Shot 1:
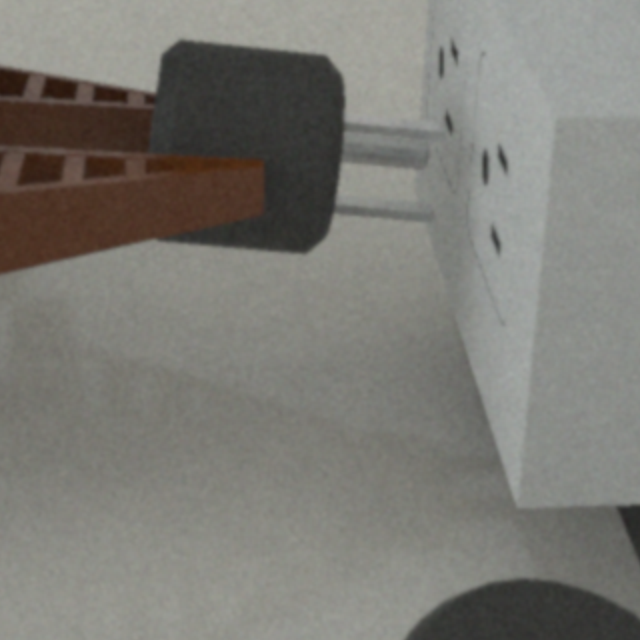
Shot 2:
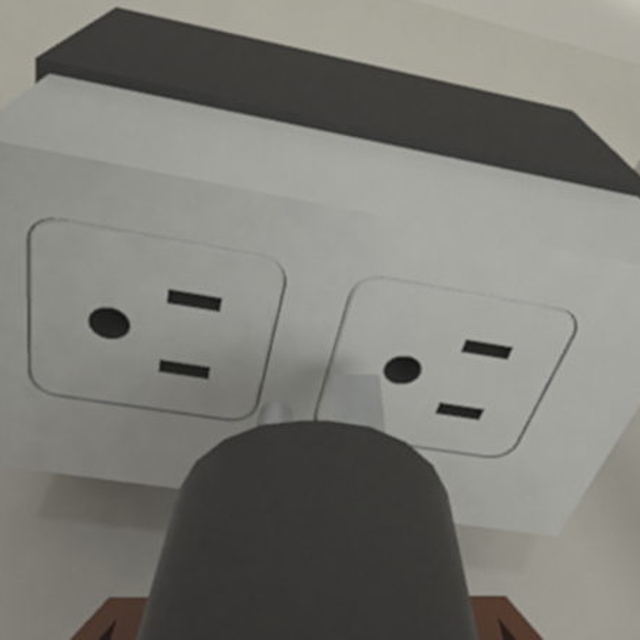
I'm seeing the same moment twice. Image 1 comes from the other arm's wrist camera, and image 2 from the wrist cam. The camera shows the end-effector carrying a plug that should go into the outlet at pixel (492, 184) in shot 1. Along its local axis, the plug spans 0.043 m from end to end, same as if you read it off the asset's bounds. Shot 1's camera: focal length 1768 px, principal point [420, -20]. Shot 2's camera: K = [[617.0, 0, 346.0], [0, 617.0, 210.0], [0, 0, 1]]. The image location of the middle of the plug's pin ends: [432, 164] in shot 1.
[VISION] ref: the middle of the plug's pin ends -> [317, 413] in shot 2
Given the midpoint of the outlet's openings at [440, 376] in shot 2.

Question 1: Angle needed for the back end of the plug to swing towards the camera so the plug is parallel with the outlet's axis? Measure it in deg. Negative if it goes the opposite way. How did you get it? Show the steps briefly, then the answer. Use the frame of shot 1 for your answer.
If it were straight, the plug would be seen about 80° from end-on
It's seen about 80° from end-on
Its back end leans 80 - 80 = 0°
So: 0

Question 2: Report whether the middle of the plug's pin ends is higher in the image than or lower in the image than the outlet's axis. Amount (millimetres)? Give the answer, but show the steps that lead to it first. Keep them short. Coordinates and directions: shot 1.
Tip at [432, 164], outlet at [492, 184]
Gap along the axis ≈ 5.9 mm
Pushed straight in, it lands at [469, 164]
Its miss has a component of 19.9 px up in the image
Scale that way ≈ 6.65 px/mm
Offset = 19.9 / 6.65 = 3.0 mm
So: higher, 3.0 mm

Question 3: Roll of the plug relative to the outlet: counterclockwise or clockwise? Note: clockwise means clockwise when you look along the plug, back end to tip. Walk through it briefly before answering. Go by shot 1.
Across its tip, its midline runs from [426, 208] to [438, 120]
Matched to the outlet, that would run from [425, 205] to [439, 122]
So it's rolled about 11° counterclockwise
So: counterclockwise

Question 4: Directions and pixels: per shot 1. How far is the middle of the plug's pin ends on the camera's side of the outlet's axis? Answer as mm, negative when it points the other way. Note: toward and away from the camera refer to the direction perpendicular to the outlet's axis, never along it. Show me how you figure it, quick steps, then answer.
Shot 1: tip at [432, 164], outlet at [492, 184]
Shot 2: tip at [317, 413], outlet at [440, 376]
Let g be the gap along the axis, d the offset away from shot 1's camera, and s the offset downward in shot 1
s ≈ -3.0 mm
In shot 1 it looks 9.4 mm out along the axis: 0.98 g + 0.2 d = 9.4
In shot 2 it looks -17.9 mm across the axis (right is positive): -1.0 d - 0.03 s = -17.9
Solving: g = 5.9 mm, d = 18.0 mm
So: -18.0

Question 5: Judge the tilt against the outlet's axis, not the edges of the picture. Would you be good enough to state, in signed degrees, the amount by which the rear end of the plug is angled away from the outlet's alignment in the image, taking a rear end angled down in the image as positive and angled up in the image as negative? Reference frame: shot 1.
-6°

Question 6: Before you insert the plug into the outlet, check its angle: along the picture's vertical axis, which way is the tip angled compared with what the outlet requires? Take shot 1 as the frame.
Down
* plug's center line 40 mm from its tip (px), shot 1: [175, 139]
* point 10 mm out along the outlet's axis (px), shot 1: [425, 184]
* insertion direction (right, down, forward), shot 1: [0.99, 0.02, 0.16]
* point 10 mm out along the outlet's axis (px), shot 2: [452, 429]
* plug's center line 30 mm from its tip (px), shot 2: [309, 630]
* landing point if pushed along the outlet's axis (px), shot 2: [318, 382]
